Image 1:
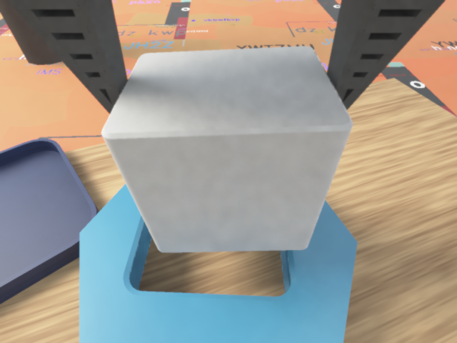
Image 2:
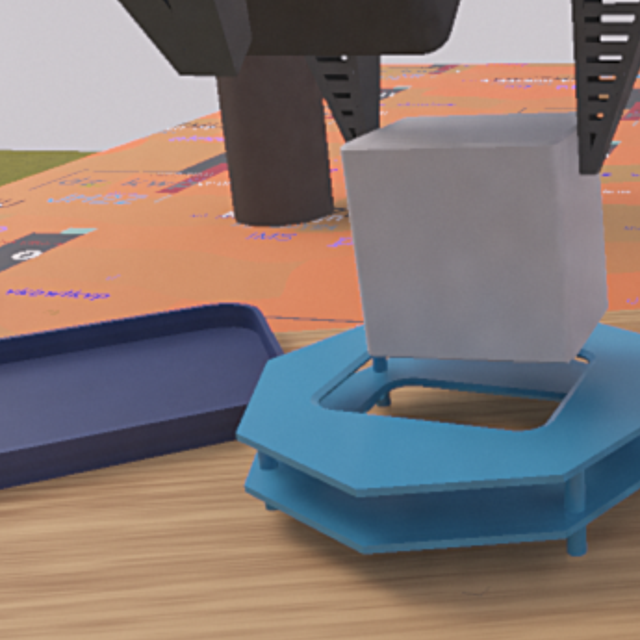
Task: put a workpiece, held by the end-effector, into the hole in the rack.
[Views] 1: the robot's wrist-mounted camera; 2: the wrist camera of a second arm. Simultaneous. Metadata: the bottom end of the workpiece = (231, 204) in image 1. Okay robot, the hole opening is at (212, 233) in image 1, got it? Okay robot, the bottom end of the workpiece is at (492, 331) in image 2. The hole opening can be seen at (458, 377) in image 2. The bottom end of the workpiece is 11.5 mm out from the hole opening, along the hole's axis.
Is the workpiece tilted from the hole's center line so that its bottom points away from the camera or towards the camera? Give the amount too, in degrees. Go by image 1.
1° towards
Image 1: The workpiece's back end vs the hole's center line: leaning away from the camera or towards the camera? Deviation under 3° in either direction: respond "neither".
neither
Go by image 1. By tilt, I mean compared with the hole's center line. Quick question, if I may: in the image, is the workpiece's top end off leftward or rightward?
It is off 2° leftward.
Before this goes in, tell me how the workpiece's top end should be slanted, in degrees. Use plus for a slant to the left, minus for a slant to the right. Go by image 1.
-2°
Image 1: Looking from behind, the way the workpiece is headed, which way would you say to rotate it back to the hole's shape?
Clockwise.
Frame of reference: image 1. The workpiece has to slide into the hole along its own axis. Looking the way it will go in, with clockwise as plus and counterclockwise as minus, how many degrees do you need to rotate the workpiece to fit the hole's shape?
+2°
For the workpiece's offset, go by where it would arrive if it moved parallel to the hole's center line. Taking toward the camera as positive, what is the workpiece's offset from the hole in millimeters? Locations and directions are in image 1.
-7.1 mm
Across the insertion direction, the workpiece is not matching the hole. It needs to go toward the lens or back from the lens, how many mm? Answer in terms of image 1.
Toward the lens, 7.1 mm.
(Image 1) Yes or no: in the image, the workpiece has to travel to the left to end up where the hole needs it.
Yes
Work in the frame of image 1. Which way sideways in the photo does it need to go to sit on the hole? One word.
left
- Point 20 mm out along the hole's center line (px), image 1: (210, 207)
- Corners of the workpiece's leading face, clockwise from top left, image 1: (174, 171), (289, 167), (306, 248), (159, 251)
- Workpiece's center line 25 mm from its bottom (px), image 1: (229, 165)
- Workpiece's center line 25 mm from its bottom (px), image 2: (484, 247)
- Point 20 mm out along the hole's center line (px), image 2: (453, 311)
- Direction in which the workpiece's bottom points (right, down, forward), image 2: [0.08, 0.95, 0.31]
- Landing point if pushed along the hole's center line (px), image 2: (494, 369)
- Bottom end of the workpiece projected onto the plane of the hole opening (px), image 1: (231, 219)
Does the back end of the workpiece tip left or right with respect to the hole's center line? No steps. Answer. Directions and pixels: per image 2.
Left
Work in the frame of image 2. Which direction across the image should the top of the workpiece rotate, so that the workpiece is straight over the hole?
Right
